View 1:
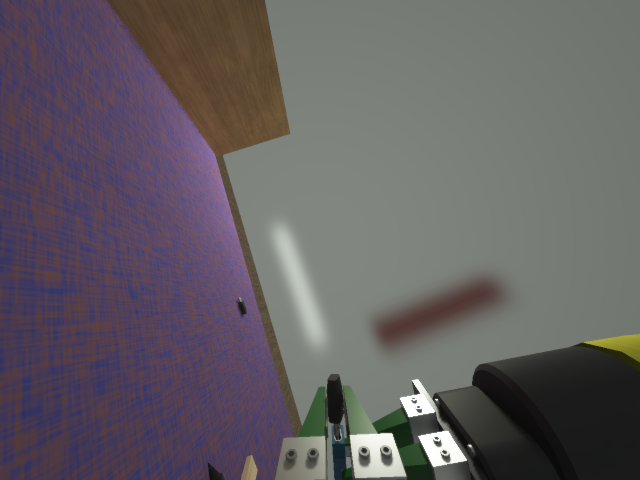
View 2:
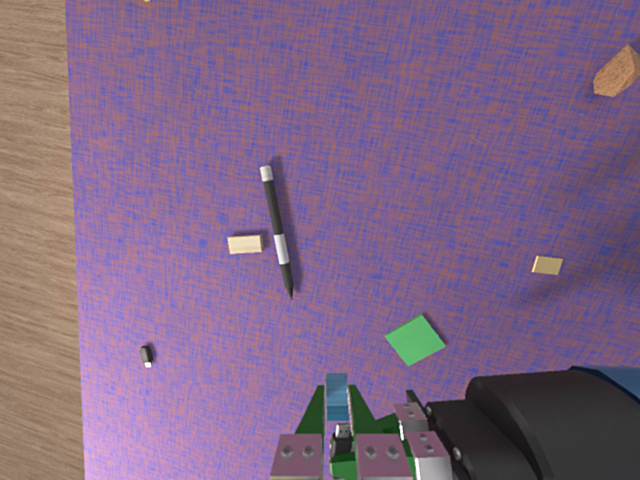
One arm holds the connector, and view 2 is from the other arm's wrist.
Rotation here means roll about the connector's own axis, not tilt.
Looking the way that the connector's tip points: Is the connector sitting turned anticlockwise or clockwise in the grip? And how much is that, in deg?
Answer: Clockwise, 15.4°
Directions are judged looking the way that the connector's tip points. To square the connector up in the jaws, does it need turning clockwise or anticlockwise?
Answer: Anticlockwise
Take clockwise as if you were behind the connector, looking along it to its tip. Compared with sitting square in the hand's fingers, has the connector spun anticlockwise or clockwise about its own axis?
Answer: Clockwise
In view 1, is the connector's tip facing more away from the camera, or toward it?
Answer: Away
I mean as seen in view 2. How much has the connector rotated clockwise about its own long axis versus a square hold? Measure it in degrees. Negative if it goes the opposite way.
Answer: -15.4
